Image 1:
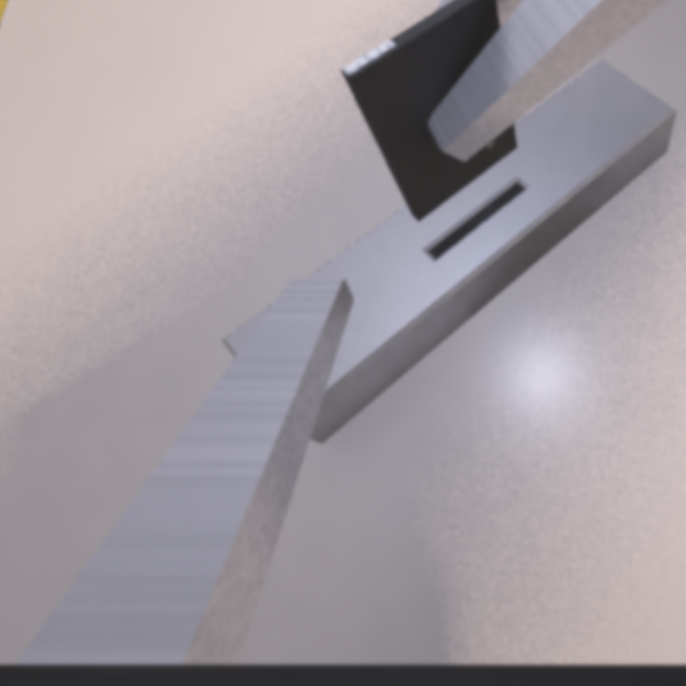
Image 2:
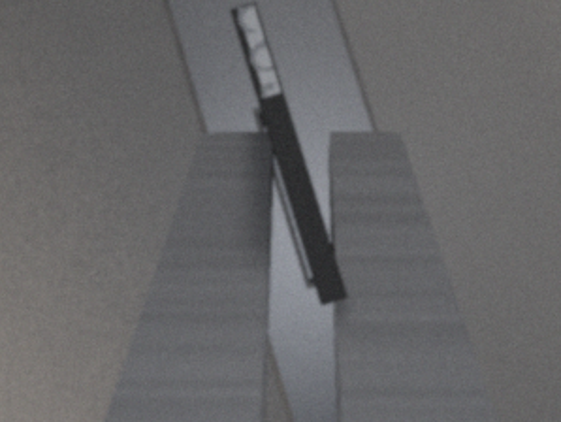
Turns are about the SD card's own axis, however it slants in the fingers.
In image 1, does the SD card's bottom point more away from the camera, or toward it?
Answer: away
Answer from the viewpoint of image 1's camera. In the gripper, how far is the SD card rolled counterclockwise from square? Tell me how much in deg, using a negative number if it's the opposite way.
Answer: 17
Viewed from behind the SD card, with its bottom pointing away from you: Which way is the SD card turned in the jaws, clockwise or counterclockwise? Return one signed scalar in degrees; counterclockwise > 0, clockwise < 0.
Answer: 17
